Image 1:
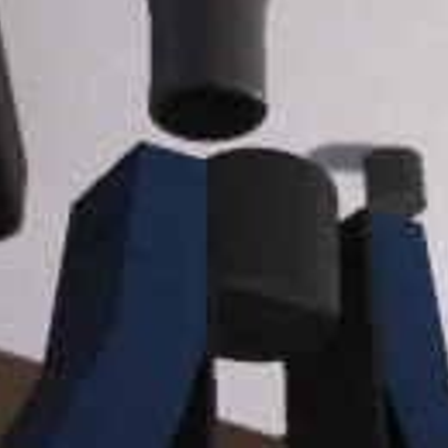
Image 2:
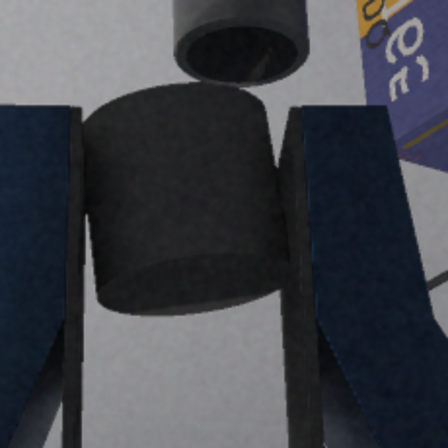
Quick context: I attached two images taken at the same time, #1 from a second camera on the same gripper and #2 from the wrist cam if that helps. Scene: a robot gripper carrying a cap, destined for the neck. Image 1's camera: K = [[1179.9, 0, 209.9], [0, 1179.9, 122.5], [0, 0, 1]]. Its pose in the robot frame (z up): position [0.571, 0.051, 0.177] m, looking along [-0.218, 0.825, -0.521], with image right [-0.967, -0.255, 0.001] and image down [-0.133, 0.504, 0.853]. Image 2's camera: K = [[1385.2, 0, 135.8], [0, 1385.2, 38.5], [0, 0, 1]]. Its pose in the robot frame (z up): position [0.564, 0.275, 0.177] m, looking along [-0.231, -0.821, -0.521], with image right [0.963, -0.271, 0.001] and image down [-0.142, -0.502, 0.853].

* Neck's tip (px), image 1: [208, 113]
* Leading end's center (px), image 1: [257, 194]
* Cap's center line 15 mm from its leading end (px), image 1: [252, 312]
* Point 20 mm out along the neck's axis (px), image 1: [208, 278]
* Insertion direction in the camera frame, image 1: [0.00, -0.85, 0.52]
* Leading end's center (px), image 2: [172, 122]
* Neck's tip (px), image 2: [241, 55]
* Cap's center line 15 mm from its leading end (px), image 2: [194, 274]
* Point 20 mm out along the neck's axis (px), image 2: [250, 244]
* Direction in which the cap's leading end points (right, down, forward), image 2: [-0.12, -0.88, 0.45]
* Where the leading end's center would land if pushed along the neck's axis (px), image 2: [171, 51]
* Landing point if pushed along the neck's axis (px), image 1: [256, 133]
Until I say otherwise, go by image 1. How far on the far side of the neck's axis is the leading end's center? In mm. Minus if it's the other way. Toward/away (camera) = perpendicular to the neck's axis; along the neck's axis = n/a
+4.4
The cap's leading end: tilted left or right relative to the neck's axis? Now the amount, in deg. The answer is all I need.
Right, 4°
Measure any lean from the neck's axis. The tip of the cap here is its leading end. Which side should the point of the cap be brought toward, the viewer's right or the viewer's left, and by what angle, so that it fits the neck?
The viewer's left, 4°
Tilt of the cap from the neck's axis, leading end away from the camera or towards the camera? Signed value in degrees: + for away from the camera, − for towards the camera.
+7
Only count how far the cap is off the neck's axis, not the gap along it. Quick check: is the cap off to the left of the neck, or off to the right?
It's off to the right.
